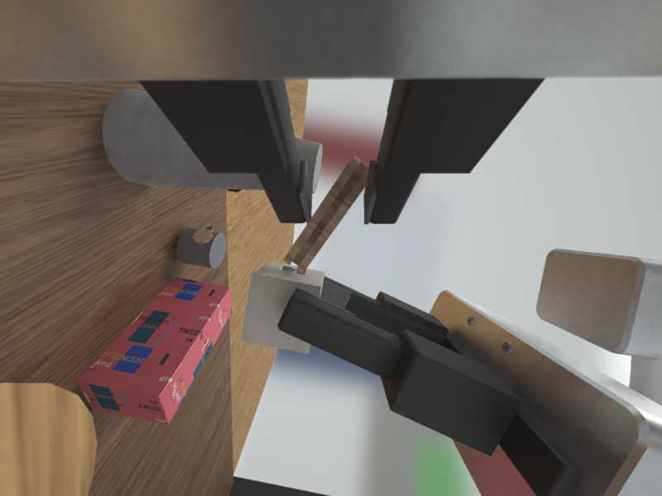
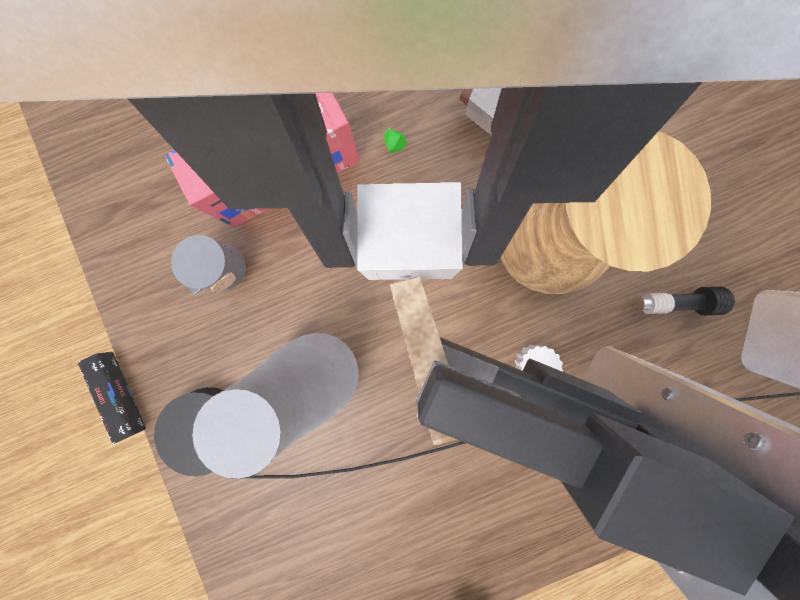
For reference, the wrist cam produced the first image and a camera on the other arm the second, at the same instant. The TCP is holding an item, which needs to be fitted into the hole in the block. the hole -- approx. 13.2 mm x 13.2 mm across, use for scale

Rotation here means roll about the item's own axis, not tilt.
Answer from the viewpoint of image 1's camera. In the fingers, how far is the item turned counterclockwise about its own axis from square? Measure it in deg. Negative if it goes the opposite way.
-6
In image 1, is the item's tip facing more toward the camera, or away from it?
Away
